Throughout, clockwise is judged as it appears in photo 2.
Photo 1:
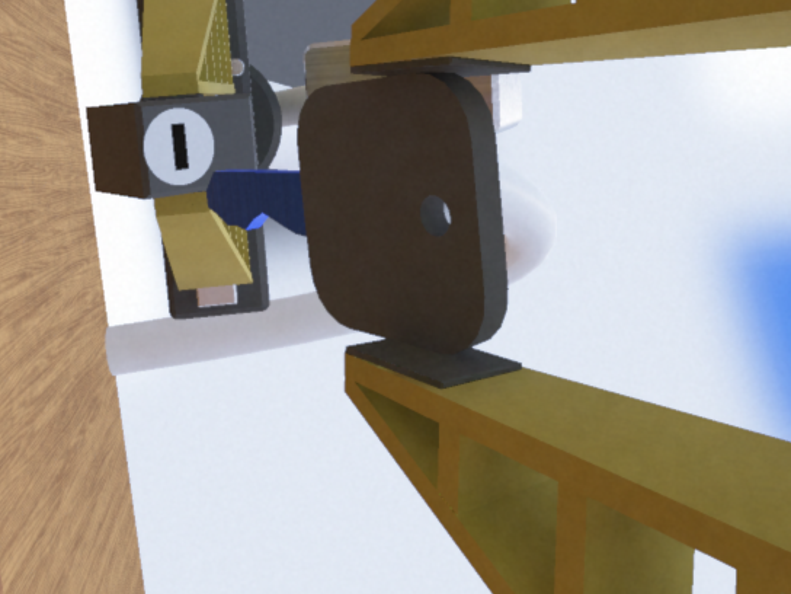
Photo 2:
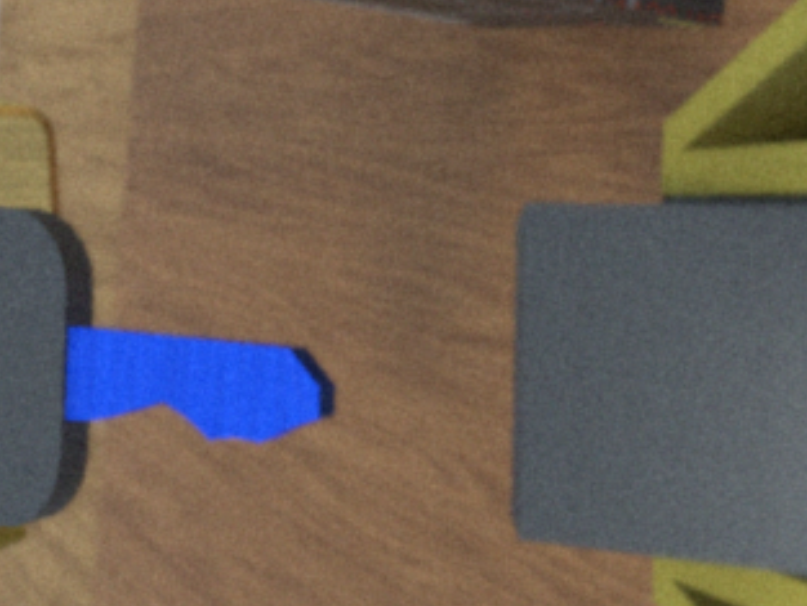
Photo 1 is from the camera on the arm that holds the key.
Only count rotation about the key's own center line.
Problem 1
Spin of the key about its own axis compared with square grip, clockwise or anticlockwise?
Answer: Clockwise
